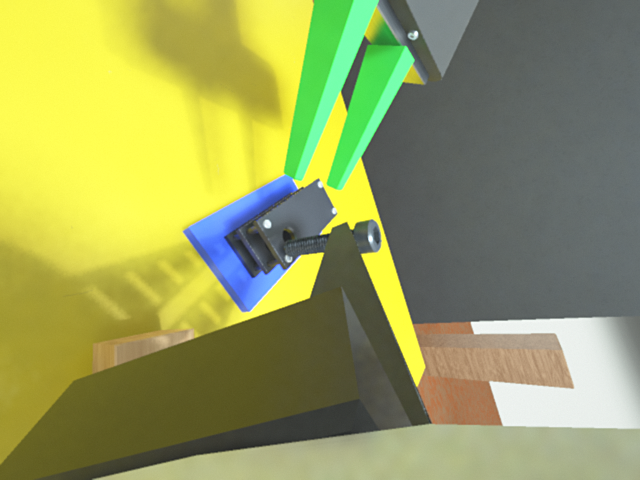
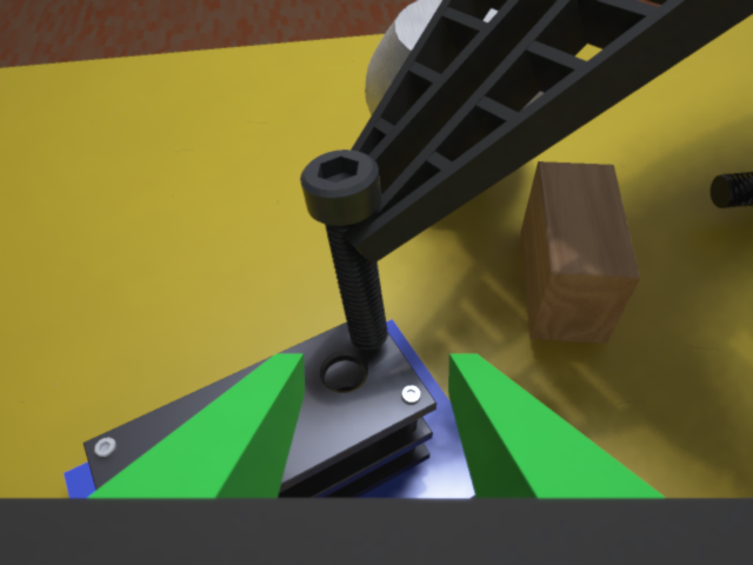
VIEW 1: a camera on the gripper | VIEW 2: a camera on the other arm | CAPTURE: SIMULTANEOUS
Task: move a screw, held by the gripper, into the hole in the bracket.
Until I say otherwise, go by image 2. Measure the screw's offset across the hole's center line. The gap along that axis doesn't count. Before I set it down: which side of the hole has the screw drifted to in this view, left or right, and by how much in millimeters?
Right, 8.3 millimeters

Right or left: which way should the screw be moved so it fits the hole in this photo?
left

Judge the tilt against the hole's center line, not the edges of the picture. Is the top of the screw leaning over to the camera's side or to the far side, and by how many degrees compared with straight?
To the far side, 7.0 degrees.

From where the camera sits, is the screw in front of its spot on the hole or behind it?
behind

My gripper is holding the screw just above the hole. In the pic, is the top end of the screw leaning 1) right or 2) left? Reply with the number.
2

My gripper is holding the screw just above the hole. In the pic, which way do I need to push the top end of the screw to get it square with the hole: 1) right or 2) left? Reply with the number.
1

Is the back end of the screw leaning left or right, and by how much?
Left, 5.0°
